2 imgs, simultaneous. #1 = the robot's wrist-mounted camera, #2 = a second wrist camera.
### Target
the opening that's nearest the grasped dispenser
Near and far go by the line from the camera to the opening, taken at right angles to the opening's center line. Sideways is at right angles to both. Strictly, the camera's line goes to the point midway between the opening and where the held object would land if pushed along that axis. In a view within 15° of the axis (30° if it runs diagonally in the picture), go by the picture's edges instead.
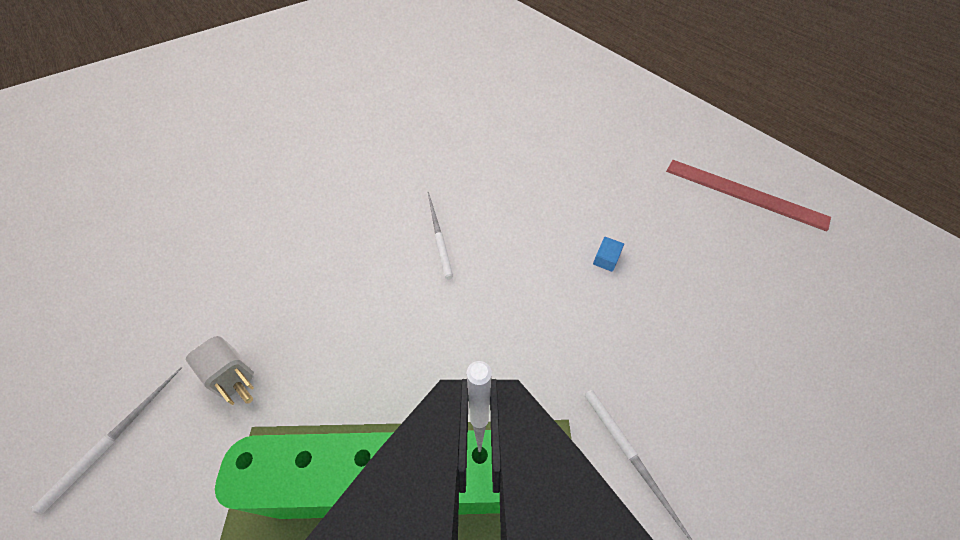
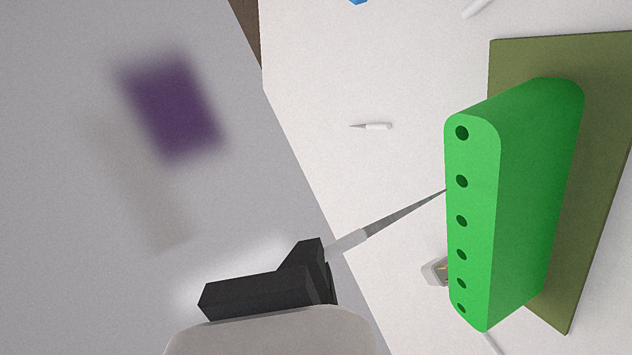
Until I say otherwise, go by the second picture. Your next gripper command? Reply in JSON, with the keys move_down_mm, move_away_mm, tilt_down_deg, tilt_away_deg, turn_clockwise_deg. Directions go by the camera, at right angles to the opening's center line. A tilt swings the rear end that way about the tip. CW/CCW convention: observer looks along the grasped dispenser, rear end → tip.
{"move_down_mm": -0.1, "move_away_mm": 0.1, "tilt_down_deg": 0, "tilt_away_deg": 0, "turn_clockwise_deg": 0}
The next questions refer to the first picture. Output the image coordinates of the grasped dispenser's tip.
(479, 450)
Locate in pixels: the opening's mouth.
(479, 455)
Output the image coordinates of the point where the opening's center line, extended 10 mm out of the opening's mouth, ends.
(479, 450)
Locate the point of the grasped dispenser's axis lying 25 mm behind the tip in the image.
(479, 436)
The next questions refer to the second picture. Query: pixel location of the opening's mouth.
(461, 181)
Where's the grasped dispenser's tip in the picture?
(446, 189)
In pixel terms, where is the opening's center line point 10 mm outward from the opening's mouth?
(446, 189)
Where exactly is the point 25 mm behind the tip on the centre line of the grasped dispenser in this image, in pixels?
(407, 210)
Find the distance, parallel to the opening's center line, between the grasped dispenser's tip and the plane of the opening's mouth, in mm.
10.1 mm
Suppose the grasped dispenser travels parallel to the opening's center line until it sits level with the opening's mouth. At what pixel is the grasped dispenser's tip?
(461, 181)
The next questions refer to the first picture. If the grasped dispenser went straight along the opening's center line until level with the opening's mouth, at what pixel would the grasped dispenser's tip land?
(479, 455)
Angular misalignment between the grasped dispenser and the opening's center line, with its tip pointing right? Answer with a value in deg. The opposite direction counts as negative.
0
